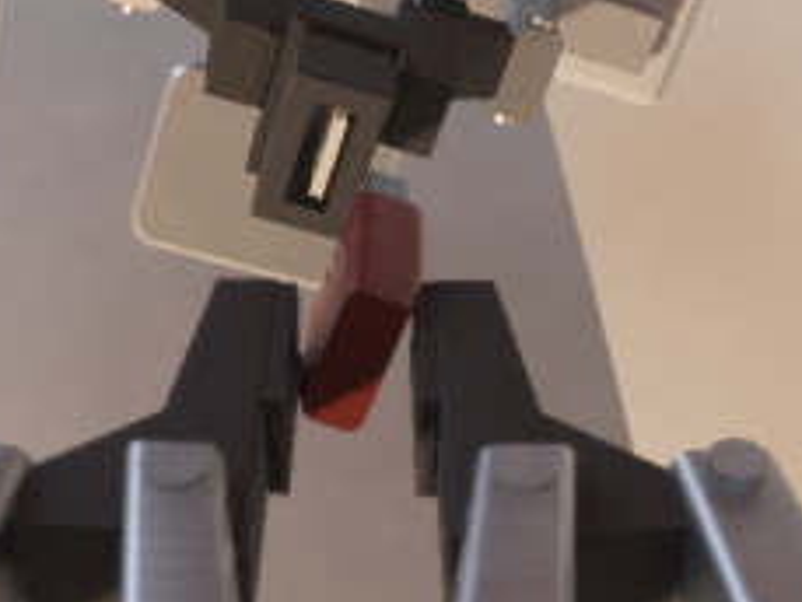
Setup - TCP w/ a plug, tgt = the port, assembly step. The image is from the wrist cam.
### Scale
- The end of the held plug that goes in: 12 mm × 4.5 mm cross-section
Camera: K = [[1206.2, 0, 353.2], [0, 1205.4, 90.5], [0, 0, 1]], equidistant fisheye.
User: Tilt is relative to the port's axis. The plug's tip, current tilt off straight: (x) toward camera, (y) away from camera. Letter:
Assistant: y

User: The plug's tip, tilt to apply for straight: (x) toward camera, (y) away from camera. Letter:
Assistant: x

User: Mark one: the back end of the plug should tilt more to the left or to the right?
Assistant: right

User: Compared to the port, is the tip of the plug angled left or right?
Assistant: Right.

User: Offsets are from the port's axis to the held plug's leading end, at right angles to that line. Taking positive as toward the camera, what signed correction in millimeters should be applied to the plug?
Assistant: +6.9 mm

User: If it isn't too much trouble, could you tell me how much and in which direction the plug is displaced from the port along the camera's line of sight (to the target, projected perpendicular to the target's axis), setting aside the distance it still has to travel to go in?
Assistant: 6.9 mm away from the camera

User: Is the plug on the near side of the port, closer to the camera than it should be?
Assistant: No

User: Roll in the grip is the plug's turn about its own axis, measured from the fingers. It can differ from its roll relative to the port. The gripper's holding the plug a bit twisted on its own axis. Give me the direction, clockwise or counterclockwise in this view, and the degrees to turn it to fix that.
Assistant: Counterclockwise, 20°

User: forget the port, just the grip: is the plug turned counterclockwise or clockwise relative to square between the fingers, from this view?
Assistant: clockwise

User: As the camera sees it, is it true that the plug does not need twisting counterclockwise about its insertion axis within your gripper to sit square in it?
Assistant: No

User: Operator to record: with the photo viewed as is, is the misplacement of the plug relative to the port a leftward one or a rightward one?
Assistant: Rightward

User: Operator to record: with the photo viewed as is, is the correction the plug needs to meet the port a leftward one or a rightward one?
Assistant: Leftward

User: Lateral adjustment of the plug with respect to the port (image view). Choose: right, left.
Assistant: Left
